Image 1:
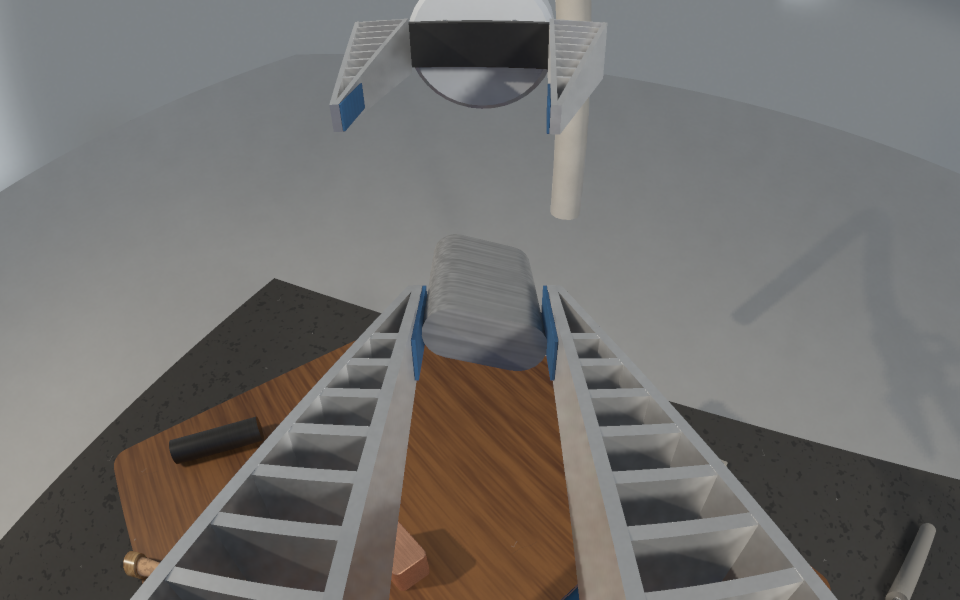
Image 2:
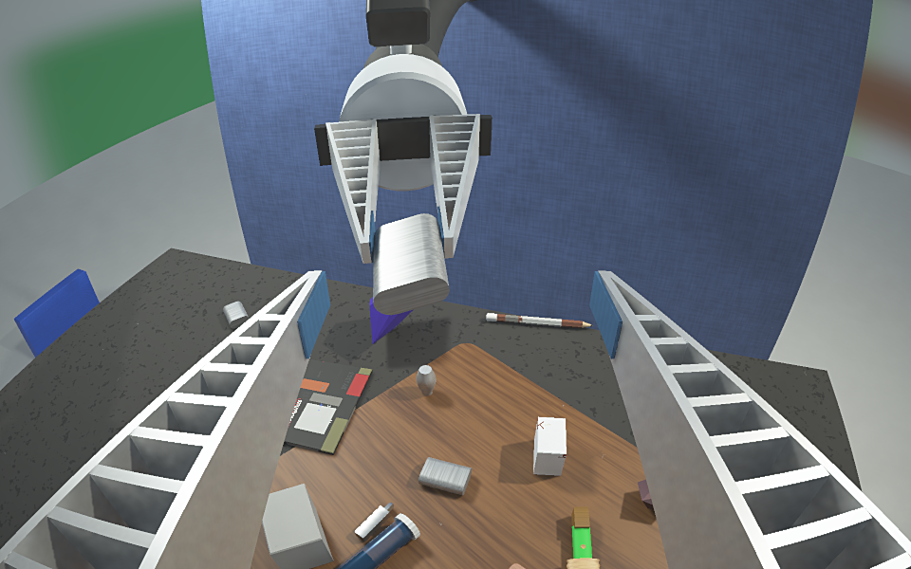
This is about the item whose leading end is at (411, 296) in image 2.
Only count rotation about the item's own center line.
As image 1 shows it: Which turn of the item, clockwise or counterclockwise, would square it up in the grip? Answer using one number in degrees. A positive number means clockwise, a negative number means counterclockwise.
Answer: -15
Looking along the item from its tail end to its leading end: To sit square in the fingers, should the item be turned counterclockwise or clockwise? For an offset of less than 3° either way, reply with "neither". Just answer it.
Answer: Counterclockwise
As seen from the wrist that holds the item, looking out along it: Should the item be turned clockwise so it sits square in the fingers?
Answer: No
